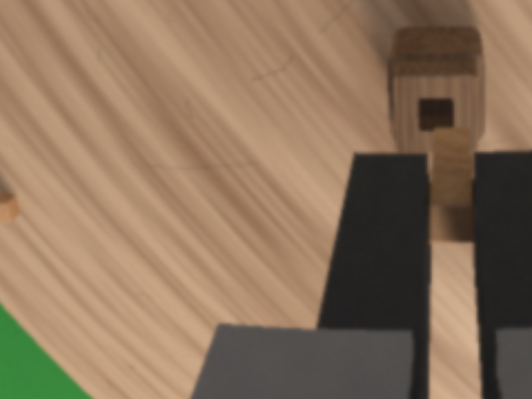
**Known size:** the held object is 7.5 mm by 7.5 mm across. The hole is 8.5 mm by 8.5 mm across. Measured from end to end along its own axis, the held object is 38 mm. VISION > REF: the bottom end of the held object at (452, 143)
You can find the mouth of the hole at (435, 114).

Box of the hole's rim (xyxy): [417, 97, 454, 131]
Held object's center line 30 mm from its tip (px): (451, 203)
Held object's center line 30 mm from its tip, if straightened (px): (453, 213)
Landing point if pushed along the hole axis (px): (452, 106)

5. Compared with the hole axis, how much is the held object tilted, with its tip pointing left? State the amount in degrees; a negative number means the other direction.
-0.6

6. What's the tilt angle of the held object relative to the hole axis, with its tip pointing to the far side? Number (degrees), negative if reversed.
3.8

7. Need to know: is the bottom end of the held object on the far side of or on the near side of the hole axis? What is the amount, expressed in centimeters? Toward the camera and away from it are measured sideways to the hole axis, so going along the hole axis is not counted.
Near side, 0.22 cm

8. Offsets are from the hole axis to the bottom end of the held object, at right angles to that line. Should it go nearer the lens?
No
